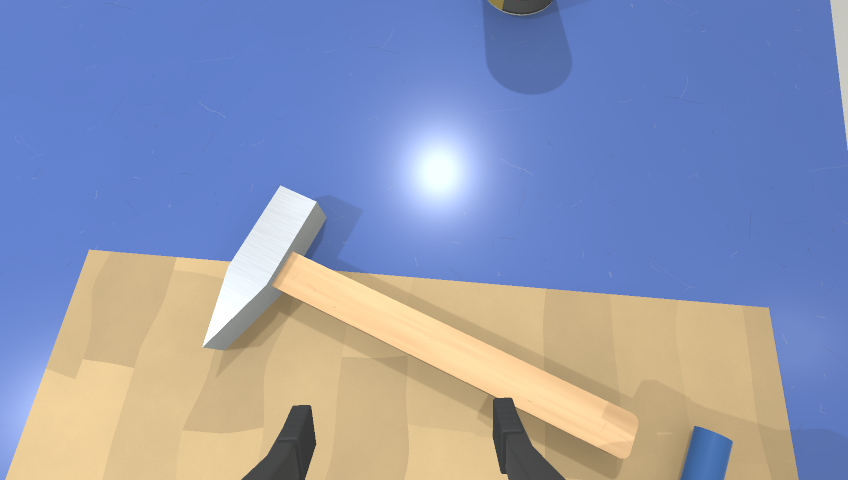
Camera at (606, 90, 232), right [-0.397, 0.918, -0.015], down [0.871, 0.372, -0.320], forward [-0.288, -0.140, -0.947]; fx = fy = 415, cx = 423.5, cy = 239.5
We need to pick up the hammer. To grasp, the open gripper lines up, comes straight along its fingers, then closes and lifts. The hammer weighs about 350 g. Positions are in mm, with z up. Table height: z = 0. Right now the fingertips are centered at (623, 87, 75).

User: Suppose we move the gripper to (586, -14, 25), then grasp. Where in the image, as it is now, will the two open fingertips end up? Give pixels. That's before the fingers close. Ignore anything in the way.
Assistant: (201, 260) and (320, 256)

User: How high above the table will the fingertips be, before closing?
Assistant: 25 mm

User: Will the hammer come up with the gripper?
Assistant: No
